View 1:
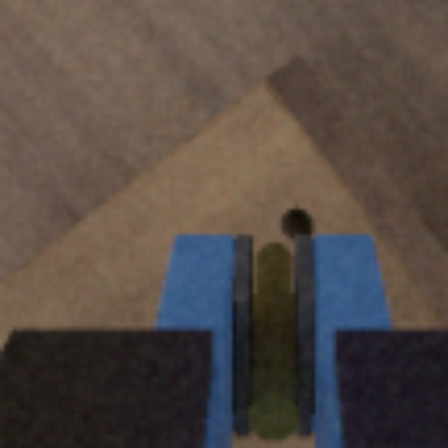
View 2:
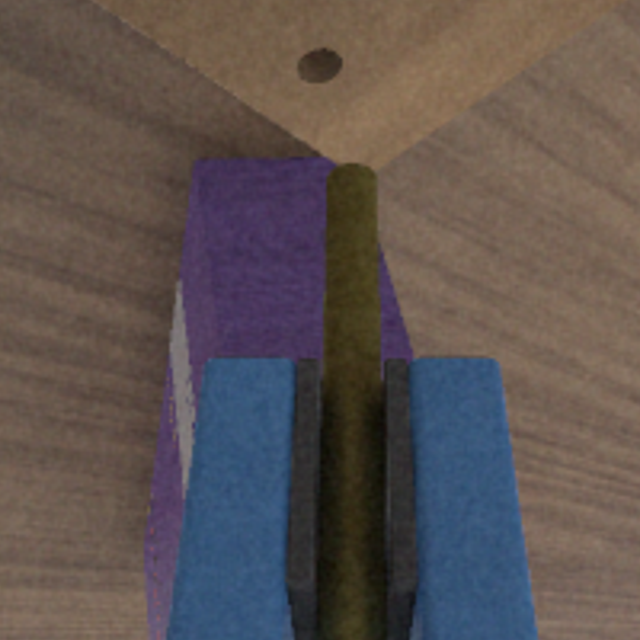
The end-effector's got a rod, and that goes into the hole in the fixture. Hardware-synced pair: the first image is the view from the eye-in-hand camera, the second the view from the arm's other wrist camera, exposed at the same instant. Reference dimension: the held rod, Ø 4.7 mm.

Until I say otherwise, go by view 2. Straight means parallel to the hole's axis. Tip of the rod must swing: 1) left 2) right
1
